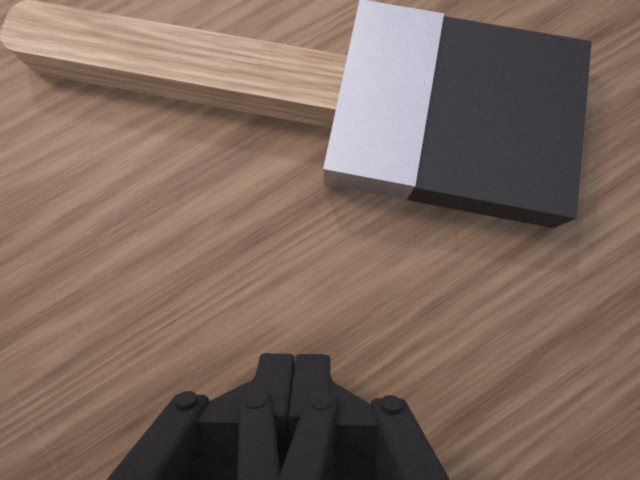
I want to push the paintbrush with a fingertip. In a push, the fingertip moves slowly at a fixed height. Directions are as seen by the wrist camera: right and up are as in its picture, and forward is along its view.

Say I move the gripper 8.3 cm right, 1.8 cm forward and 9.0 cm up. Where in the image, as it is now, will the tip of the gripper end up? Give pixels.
(566, 74)

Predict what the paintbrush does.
It slides, and turns counterclockwise by about 30° (seen from above).
